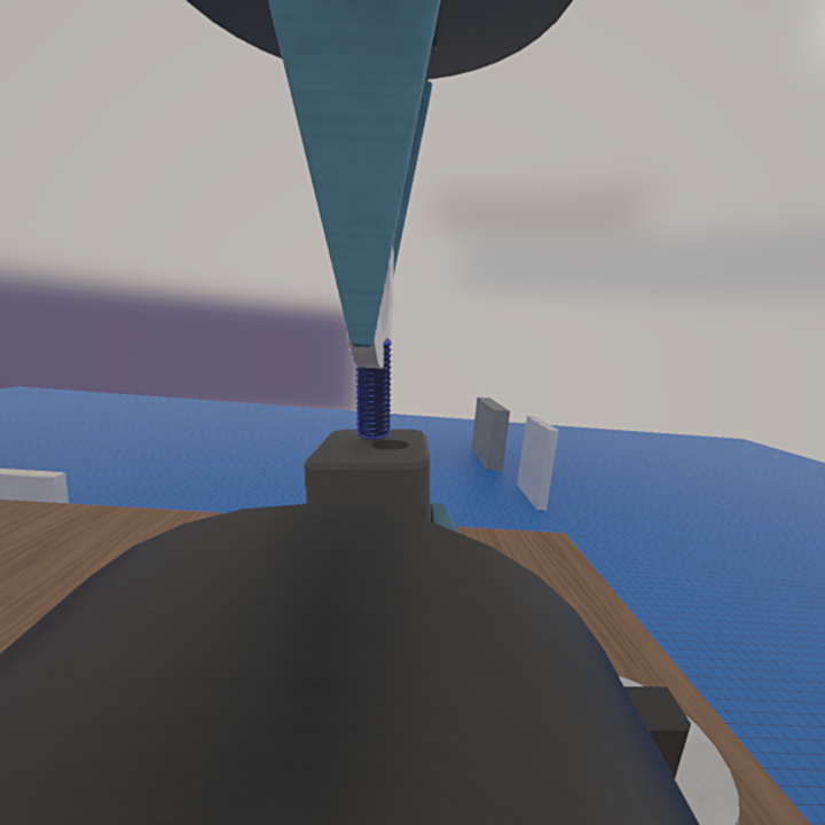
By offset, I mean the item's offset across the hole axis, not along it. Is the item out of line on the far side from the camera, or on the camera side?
On the far side from the camera, 5 mm.
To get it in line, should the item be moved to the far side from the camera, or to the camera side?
To the camera side, 5 mm.
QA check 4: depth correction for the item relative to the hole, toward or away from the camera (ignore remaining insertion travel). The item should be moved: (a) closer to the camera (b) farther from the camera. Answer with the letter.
a
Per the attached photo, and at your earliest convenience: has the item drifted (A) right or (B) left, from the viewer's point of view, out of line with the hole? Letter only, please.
B
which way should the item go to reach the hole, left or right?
right
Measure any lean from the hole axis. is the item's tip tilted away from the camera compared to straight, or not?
yes
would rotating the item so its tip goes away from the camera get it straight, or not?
no
